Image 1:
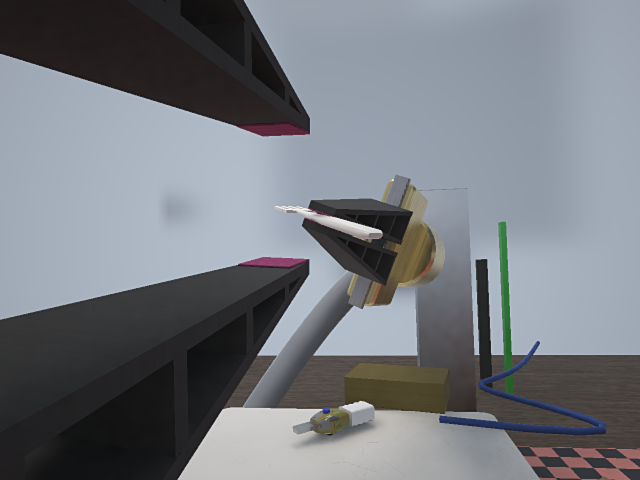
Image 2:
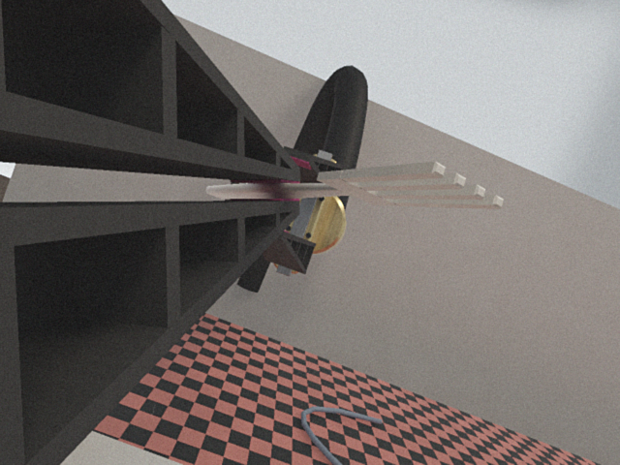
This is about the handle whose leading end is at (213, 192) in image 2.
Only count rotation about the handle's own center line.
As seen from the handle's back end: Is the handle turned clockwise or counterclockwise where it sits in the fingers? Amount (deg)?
clockwise, 19 degrees
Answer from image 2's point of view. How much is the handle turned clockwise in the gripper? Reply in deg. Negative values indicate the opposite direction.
+19
